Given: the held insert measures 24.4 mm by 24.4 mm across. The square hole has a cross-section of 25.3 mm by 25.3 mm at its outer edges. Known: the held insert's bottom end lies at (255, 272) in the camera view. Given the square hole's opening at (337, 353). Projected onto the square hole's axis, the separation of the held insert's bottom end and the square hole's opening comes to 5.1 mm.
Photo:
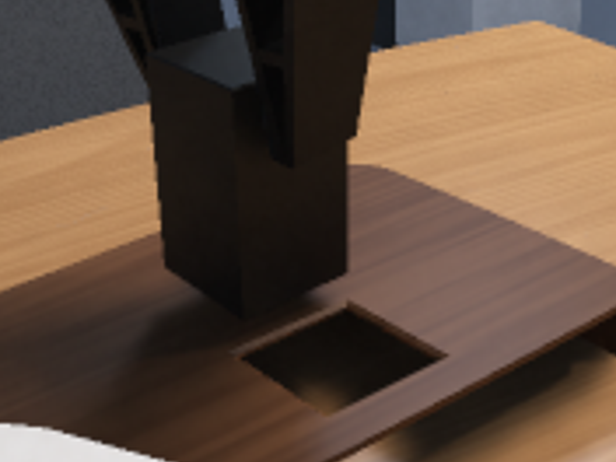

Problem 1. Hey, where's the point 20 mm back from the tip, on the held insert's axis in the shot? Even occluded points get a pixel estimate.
(251, 175)
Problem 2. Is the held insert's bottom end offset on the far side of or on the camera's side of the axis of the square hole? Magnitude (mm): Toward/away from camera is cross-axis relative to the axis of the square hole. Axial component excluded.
22.5 mm to the far side
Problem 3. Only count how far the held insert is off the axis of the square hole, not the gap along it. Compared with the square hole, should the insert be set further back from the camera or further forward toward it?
Further forward
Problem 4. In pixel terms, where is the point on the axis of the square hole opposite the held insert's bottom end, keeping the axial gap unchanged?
(336, 328)
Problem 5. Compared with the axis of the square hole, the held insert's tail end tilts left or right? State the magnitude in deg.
2° right
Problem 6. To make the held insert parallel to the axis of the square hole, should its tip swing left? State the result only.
no
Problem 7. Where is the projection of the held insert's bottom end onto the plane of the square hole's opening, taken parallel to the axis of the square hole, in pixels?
(257, 296)
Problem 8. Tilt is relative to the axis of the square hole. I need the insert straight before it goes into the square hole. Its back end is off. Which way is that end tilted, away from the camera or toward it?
Toward the camera.
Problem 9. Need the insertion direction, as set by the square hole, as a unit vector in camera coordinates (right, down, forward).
[0.08, 0.83, 0.55]
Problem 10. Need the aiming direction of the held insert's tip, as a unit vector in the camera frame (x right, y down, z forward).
[0.04, 0.80, 0.60]
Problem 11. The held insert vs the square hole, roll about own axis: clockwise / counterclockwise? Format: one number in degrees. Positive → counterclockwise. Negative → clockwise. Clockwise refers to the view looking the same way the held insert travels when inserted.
2
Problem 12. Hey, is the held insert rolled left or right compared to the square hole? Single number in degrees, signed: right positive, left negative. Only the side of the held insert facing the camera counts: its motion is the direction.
2
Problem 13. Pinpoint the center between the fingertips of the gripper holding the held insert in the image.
(255, 128)
